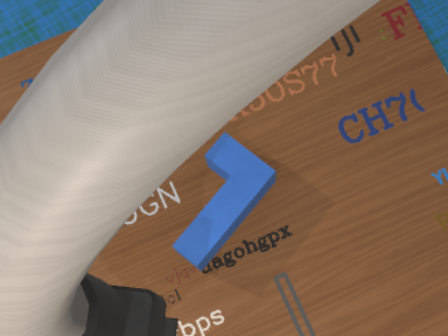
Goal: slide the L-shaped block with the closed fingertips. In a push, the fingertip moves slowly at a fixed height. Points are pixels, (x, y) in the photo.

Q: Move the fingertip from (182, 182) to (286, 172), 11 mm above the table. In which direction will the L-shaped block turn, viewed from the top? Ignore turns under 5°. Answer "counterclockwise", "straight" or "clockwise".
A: clockwise

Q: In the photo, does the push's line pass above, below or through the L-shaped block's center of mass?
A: Above it

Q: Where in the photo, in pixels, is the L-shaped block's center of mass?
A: (226, 200)

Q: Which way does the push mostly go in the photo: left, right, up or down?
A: right
